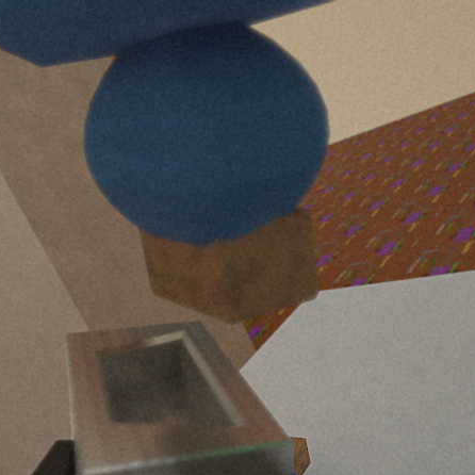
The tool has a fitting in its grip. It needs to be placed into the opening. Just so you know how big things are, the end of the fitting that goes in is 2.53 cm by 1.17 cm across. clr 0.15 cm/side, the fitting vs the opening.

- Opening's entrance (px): (156, 376)
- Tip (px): (221, 294)
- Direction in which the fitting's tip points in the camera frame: [0.18, 0.94, 0.28]
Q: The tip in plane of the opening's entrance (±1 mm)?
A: No
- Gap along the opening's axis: 13.1 mm
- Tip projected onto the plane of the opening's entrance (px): (220, 379)
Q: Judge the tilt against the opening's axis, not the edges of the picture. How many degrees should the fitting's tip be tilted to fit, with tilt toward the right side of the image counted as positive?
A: -9°
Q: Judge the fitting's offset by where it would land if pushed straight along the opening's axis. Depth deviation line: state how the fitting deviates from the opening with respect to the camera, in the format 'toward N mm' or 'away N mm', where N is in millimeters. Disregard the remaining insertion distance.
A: toward 1.1 mm
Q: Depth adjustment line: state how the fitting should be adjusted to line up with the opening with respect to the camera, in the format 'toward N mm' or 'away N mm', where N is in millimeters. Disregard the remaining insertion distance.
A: away 1.1 mm
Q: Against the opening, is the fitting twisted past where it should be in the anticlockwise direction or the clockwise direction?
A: anticlockwise
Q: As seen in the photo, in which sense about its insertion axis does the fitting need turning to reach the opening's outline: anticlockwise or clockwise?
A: clockwise
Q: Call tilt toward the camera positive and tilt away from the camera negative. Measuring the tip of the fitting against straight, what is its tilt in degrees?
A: -2°
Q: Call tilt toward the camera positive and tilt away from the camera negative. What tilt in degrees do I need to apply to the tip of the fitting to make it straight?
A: +2°
